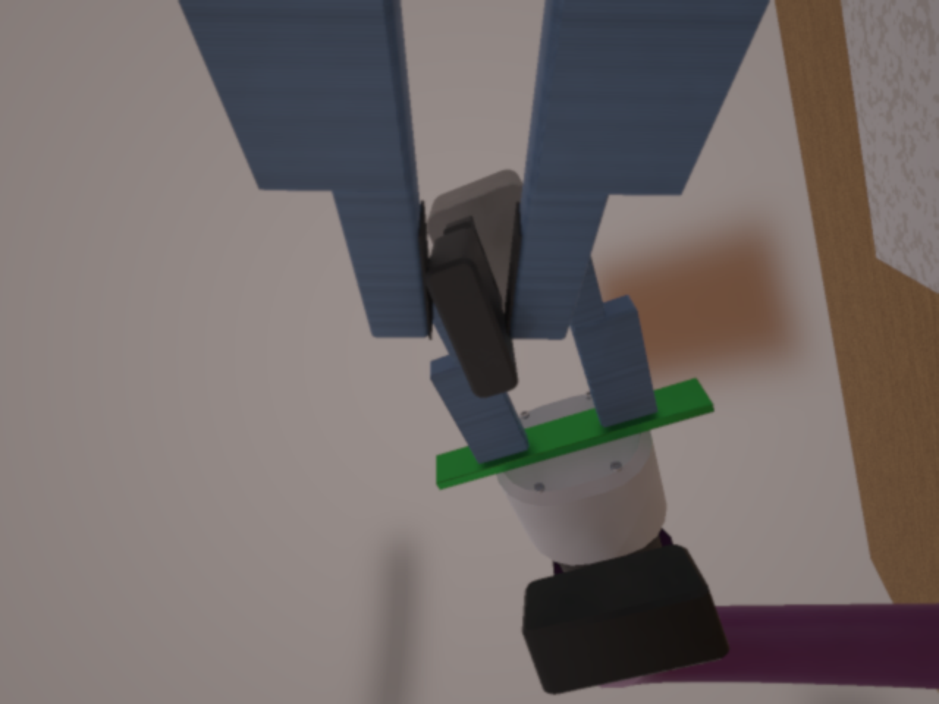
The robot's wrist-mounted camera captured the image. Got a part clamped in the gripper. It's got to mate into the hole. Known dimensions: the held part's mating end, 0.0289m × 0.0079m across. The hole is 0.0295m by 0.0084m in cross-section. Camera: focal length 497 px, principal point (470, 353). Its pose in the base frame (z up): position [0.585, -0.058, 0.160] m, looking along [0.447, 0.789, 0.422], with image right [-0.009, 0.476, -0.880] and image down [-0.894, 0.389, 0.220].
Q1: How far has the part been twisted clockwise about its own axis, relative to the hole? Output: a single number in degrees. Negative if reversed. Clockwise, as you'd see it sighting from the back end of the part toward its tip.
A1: 1

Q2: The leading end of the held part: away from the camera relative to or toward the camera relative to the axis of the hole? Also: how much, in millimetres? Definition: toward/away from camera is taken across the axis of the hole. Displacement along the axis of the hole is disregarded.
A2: toward, 6.3 mm

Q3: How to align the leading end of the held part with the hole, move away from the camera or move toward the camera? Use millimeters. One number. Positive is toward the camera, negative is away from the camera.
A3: -6.3

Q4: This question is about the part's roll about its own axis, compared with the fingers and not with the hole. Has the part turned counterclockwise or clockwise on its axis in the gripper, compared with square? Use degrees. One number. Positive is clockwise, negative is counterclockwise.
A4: -21

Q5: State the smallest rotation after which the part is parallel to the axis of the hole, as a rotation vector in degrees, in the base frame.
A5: [0, 0, 0]

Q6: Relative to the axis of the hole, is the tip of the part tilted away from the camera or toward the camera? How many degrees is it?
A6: 0°

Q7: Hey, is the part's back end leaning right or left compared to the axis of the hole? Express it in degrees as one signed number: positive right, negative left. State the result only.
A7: 0

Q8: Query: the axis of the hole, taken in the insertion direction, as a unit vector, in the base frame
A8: [0.82, 0.50, 0.26]

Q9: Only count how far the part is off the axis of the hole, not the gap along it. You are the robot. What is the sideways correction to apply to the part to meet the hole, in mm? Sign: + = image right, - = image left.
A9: +0.9 mm

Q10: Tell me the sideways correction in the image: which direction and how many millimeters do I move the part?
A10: Right, 0.9 mm
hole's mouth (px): (477, 271)
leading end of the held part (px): (474, 261)
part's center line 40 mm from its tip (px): (474, 320)
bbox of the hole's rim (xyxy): [447, 222, 505, 315]
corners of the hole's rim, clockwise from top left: (447, 232), (473, 222), (505, 307), (481, 315)
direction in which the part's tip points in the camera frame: [0.01, -0.49, 0.87]
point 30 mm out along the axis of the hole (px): (478, 310)
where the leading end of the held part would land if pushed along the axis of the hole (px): (474, 252)
